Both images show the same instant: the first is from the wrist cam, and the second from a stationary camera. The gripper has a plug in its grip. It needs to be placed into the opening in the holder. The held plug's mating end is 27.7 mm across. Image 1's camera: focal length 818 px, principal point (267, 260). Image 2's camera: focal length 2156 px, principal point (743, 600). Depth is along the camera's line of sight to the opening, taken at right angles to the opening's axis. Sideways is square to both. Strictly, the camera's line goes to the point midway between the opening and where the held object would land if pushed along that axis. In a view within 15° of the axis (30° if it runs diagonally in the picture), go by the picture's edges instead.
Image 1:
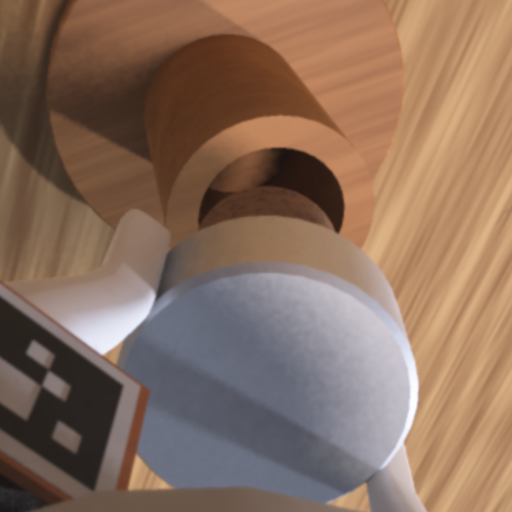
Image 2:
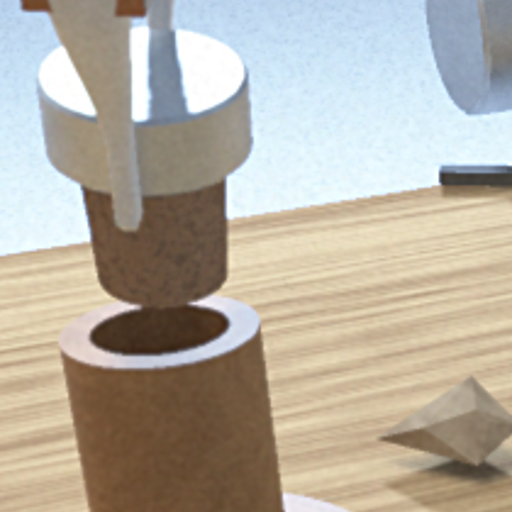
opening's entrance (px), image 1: (272, 217)
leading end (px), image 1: (266, 254)
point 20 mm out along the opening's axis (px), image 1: (296, 269)
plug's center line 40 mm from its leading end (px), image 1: (265, 384)
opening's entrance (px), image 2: (160, 329)
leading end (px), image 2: (163, 273)
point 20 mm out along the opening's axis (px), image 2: (145, 236)
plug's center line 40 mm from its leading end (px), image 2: (144, 91)
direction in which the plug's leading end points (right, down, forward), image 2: [-0.08, 0.76, 0.64]
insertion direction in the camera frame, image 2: [0.01, 0.87, 0.49]
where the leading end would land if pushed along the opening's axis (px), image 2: (172, 333)
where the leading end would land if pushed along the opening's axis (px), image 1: (252, 221)

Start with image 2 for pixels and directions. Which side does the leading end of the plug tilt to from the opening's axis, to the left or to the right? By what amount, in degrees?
left, 2 degrees

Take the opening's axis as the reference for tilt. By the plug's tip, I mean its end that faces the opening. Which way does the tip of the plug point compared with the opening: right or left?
Left

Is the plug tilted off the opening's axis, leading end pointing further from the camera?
yes

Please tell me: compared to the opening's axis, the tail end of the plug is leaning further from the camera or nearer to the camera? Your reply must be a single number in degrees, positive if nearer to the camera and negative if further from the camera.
12

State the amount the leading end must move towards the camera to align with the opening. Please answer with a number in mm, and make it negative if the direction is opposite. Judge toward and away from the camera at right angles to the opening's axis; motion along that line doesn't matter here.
-3.0

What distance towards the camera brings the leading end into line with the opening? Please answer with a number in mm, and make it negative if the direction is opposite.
-3.0

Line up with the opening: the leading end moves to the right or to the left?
left

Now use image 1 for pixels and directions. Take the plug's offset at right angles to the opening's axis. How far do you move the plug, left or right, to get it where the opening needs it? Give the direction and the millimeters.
3.7 mm right
